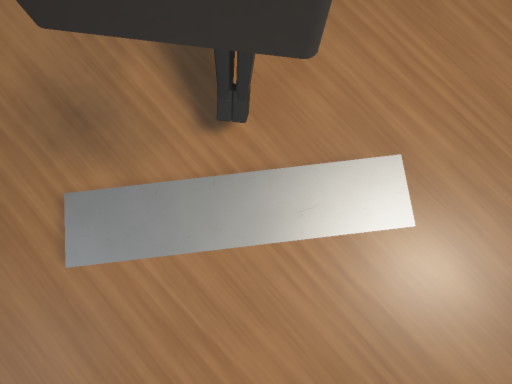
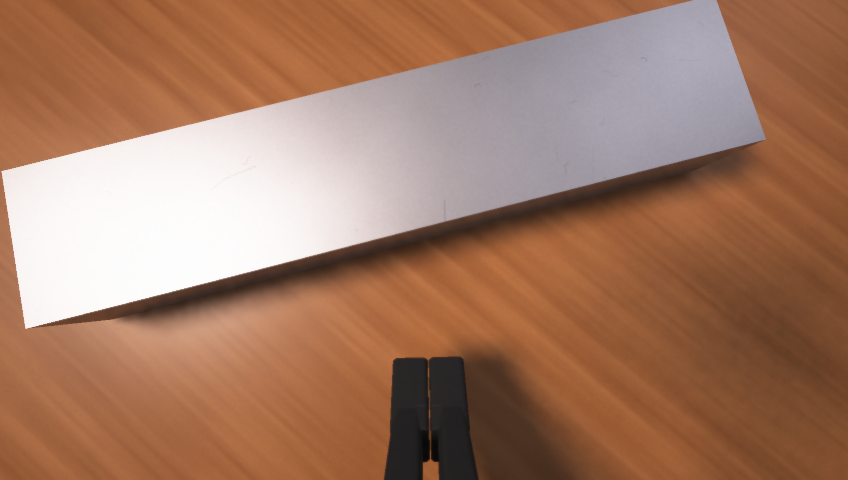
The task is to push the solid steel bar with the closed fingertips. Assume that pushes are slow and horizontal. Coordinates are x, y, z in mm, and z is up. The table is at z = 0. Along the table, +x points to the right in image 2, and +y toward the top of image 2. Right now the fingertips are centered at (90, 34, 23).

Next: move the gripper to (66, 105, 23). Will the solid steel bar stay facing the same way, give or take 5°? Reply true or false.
false

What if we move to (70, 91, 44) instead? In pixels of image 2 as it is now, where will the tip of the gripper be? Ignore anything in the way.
(350, 163)

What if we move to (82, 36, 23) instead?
(400, 372)

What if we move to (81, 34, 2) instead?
(402, 363)
